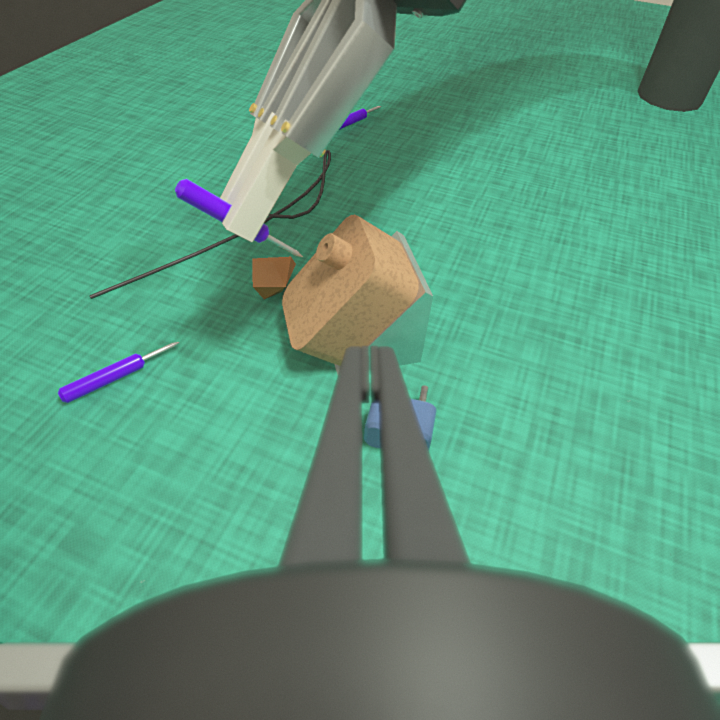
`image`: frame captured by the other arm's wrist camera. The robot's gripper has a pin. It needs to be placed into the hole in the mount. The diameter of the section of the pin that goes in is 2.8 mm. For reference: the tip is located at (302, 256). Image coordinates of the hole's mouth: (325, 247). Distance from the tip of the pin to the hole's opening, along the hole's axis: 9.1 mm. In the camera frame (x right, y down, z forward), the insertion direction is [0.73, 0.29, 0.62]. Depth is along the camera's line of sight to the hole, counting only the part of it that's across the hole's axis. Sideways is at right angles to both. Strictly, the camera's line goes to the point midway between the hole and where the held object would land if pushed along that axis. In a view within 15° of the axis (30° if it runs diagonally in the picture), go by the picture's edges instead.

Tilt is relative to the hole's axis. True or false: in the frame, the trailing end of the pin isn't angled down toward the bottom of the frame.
True
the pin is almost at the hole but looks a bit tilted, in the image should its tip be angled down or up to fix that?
its tip should be angled up.
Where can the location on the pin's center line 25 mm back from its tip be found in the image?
(264, 235)
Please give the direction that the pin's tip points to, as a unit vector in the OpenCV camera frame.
[0.72, 0.33, 0.61]
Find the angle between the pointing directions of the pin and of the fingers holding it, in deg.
88
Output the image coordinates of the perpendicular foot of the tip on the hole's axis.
(312, 239)
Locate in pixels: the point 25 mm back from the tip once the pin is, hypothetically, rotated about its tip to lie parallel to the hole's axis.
(263, 236)
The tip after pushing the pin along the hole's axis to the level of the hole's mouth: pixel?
(315, 263)
